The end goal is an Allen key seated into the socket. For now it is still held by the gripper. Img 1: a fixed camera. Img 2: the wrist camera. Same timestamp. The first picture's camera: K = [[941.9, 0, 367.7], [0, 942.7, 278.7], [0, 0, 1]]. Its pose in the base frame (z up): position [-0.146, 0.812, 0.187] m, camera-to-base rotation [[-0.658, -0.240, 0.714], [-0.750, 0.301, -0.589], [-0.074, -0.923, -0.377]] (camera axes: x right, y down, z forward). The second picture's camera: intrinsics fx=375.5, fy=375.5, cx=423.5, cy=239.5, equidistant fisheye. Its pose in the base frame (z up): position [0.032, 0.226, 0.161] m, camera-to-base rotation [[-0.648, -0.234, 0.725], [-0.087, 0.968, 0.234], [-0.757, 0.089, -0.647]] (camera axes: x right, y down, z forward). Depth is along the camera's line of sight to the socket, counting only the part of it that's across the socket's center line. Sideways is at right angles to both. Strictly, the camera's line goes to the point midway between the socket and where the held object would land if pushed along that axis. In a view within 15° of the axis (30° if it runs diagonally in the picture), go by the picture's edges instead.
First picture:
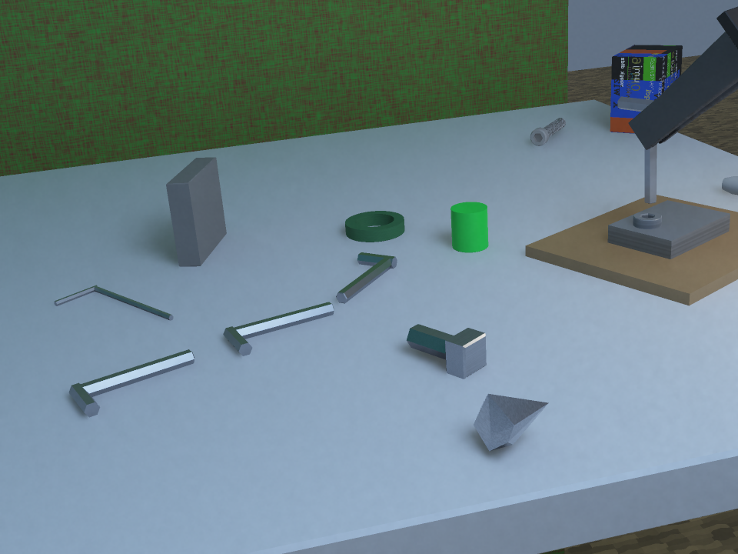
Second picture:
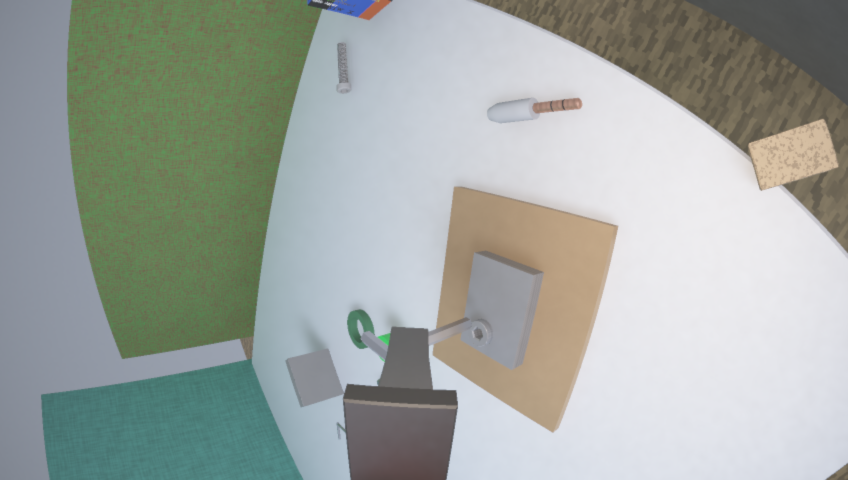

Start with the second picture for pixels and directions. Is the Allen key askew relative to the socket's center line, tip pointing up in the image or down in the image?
up

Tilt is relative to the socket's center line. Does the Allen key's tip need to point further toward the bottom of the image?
Yes

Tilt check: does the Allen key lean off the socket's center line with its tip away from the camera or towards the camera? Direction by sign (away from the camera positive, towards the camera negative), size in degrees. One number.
-2

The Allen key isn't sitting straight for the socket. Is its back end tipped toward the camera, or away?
Away

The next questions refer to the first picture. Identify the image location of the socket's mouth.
(647, 215)

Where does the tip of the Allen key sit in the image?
(650, 201)

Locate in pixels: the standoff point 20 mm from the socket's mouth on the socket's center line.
(648, 184)

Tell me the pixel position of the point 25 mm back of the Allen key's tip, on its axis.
(650, 162)

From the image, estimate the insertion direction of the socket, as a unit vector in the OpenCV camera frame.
[0.07, 0.92, 0.38]

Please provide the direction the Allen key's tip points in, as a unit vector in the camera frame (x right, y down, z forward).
[0.12, 0.91, 0.41]

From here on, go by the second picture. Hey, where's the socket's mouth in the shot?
(477, 333)

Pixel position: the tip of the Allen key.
(468, 322)

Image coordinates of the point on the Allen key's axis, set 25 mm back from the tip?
(438, 335)

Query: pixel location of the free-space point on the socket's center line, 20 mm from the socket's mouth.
(454, 342)

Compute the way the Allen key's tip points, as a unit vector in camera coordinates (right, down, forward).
[0.76, -0.14, 0.63]

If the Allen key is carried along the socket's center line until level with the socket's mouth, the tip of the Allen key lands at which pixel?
(475, 320)

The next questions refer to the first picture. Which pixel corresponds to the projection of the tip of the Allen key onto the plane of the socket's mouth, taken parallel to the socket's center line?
(650, 211)
